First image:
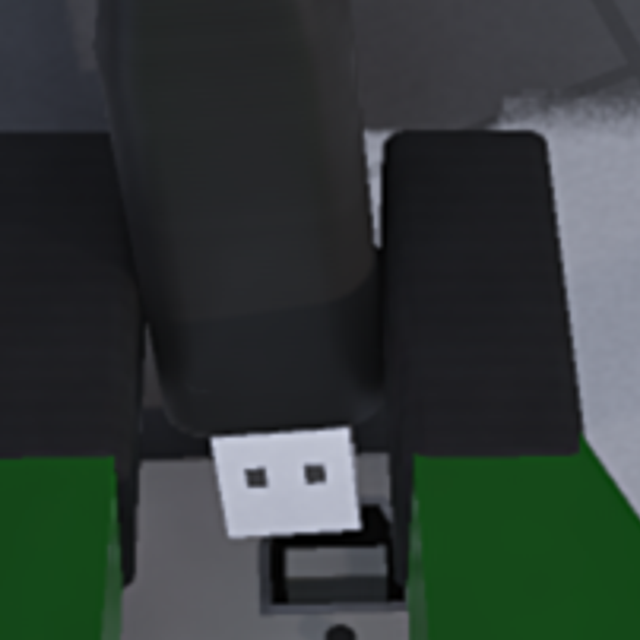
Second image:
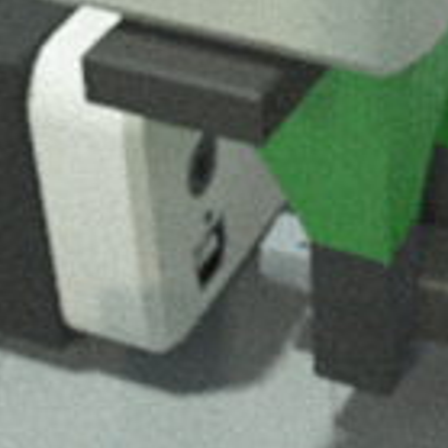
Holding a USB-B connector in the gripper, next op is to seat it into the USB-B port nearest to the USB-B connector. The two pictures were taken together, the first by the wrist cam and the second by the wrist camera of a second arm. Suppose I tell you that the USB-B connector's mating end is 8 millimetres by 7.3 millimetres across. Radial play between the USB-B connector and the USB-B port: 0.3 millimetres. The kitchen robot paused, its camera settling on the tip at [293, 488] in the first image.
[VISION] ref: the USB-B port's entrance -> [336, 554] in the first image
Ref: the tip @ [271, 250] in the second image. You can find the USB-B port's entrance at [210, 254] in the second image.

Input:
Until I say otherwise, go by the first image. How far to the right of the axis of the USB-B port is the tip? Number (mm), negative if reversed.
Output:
-2.6

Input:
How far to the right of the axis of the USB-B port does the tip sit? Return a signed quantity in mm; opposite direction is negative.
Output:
-2.6

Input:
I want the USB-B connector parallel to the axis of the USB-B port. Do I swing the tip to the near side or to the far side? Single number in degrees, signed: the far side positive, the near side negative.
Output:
0

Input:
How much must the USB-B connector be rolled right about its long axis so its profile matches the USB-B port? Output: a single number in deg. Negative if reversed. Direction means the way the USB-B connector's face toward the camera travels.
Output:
1

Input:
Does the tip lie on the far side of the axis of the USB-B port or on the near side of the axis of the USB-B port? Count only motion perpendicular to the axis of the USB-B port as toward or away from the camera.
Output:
near side

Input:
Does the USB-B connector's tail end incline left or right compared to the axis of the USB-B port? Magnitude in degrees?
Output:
left, 5°

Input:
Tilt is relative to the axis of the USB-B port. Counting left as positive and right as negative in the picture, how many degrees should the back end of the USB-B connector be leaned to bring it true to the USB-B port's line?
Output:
-5°

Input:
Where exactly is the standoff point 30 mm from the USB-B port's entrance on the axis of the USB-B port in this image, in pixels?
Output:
[334, 225]

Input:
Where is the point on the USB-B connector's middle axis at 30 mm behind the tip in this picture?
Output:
[242, 138]

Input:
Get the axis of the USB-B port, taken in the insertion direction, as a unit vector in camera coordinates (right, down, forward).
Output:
[0.03, 0.76, 0.65]

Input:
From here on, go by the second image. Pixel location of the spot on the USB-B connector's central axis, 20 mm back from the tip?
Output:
[407, 278]

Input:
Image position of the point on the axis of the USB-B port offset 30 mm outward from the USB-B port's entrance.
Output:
[408, 307]

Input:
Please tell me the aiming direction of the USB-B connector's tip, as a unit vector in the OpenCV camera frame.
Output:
[-0.93, -0.20, 0.30]

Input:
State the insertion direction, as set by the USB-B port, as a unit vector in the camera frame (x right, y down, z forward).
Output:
[-0.90, -0.26, 0.35]

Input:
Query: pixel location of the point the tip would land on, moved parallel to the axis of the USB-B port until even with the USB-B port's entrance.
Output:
[218, 236]

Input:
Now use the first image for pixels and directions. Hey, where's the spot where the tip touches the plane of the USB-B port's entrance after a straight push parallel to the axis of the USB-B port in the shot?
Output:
[295, 571]
